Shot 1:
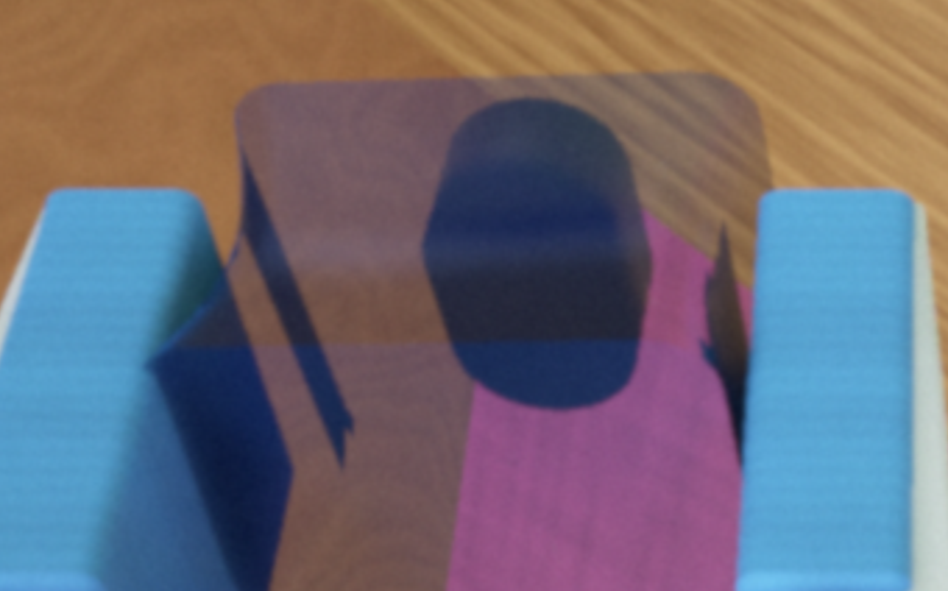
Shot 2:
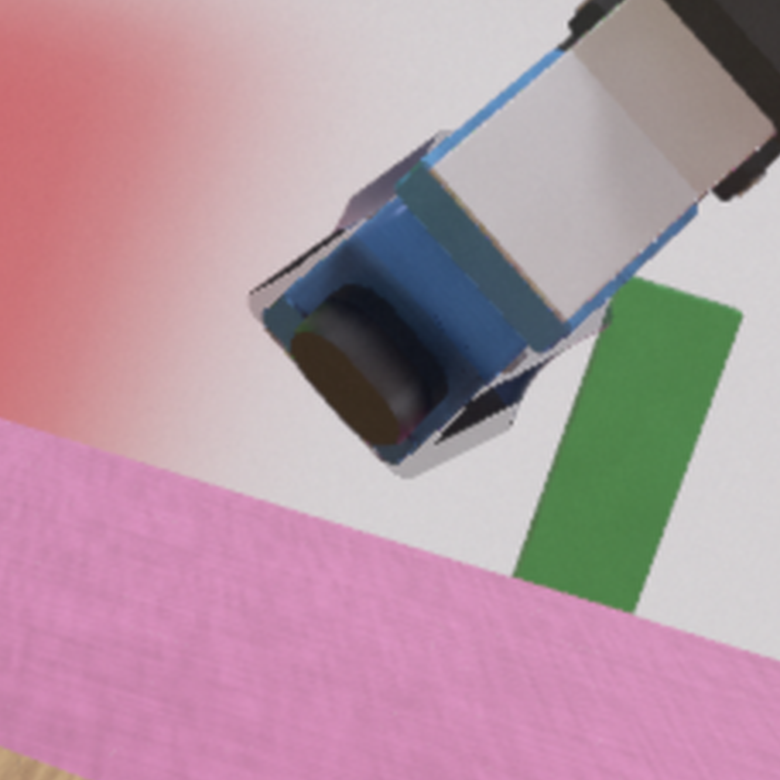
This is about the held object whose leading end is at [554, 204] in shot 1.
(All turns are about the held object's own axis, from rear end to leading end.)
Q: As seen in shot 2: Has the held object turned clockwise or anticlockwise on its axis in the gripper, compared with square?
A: Clockwise
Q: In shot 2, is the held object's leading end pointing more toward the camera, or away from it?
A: Toward
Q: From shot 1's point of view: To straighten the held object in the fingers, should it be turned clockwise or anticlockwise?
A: Clockwise
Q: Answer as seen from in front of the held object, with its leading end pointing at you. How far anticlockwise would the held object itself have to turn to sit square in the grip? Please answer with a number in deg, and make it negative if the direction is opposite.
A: 5
